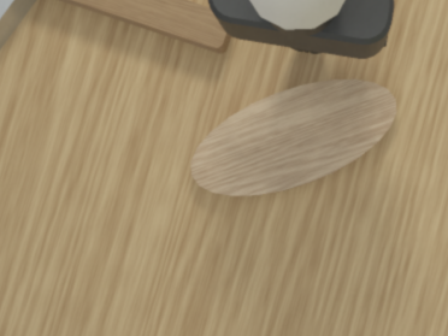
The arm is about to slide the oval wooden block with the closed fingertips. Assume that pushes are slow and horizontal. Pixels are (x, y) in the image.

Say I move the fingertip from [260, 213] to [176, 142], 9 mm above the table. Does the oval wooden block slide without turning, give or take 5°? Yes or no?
No
